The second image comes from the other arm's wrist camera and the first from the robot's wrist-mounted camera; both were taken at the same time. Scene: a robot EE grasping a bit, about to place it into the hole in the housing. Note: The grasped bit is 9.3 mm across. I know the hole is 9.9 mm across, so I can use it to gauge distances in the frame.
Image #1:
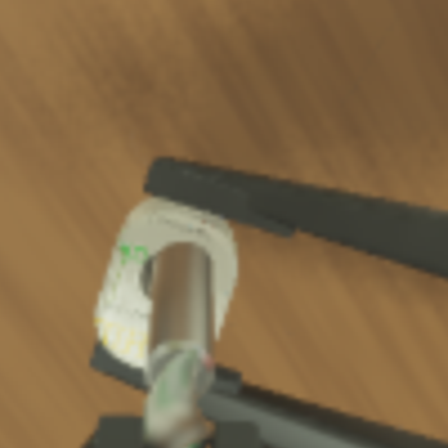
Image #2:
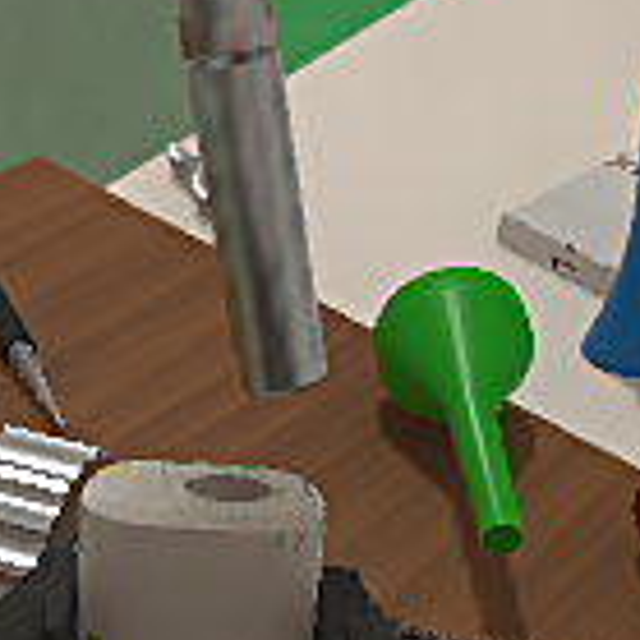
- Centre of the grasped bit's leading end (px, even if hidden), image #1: (183, 266)
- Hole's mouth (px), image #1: (169, 279)
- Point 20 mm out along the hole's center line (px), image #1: (166, 306)
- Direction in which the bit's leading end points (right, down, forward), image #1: [0.07, -0.51, 0.86]
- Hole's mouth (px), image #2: (229, 488)
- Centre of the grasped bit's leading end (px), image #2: (284, 385)
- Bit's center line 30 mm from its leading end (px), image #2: (237, 91)
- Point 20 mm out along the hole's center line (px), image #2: (242, 304)
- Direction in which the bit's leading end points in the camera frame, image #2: [0.19, 0.90, 0.40]
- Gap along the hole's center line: 12 mm
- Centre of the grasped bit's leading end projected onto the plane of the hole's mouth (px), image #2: (275, 493)
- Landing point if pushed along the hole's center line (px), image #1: (184, 252)
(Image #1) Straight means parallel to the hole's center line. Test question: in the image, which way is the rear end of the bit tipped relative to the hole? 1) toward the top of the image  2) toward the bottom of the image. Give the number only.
2
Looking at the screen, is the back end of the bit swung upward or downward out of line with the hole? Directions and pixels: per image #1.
downward
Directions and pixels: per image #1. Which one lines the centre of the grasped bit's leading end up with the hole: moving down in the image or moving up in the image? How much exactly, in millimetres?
Down, 4 mm
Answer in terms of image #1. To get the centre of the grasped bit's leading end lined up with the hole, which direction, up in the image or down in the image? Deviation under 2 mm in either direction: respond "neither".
Down
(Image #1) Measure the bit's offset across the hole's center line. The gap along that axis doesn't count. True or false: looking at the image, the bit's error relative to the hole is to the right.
True
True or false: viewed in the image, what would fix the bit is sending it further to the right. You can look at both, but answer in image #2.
False
